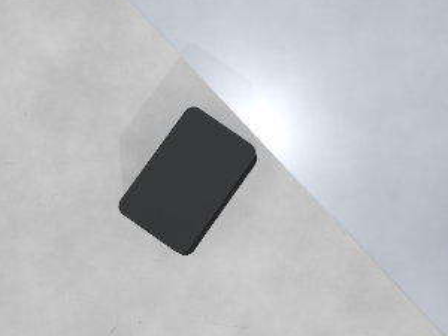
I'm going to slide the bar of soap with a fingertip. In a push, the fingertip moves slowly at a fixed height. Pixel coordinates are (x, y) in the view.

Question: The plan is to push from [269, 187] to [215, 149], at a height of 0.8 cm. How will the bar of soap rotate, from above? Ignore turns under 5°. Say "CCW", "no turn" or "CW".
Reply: CCW
